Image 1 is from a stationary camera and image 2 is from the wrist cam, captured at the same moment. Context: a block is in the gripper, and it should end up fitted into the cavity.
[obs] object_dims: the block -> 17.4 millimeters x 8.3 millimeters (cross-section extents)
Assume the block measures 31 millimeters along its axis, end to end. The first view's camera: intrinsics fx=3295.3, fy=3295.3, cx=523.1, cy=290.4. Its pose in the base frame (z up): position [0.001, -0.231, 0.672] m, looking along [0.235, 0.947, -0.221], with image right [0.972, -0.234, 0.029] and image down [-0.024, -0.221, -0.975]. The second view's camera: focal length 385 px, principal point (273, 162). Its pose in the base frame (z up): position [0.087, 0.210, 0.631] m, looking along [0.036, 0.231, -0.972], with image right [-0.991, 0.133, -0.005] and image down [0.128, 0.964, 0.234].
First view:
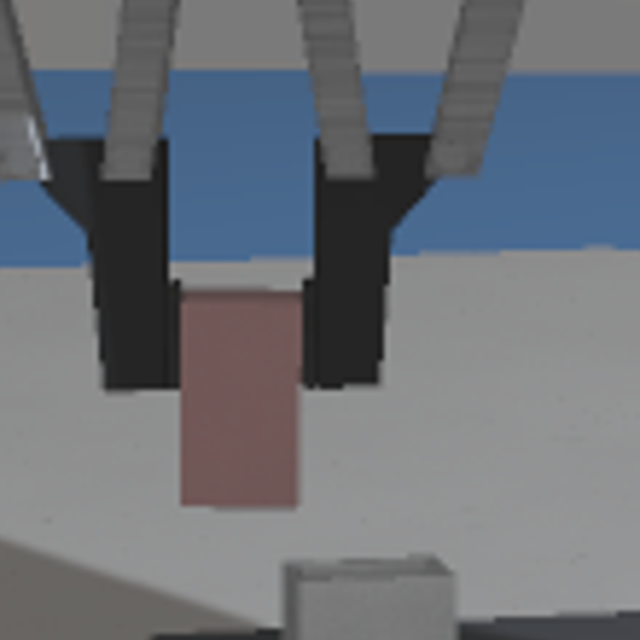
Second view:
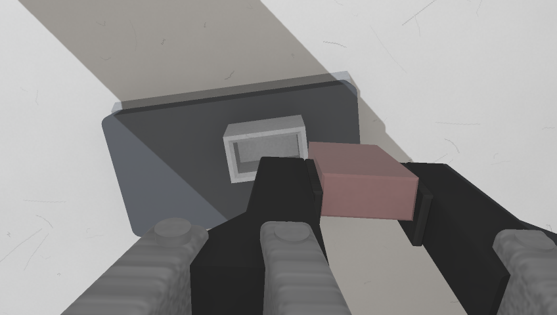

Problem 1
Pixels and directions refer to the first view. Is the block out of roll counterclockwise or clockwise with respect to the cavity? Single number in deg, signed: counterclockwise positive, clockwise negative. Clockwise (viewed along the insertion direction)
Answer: -10

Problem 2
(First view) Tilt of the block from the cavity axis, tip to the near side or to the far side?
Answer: Far side

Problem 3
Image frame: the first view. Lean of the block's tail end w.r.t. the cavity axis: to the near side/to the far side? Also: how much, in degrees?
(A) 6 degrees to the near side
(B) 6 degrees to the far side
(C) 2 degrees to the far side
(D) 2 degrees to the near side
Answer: A

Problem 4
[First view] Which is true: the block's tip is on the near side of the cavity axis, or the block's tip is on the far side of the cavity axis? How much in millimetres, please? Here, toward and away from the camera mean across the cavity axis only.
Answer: Near side, 3.6 mm
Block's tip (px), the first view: (239, 501)
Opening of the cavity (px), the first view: (368, 568)
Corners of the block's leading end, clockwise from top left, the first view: (184, 493), (295, 495), (294, 509), (182, 507)
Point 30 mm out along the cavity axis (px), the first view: (368, 370)
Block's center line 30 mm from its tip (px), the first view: (242, 303)
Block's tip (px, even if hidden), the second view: (341, 158)
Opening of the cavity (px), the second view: (267, 155)
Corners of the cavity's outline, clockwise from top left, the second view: (232, 143), (297, 135), (301, 166), (238, 174)
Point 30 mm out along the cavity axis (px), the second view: (266, 199)
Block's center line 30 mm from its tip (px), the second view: (366, 195)
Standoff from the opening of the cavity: 11.1 mm
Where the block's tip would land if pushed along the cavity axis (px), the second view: (334, 145)
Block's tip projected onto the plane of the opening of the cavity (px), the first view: (239, 574)

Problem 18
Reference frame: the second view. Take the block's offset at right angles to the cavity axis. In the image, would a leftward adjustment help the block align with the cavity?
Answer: Yes

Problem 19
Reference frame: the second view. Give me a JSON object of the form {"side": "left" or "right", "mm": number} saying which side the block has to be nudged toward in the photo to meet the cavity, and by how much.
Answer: {"side": "left", "mm": 19.4}
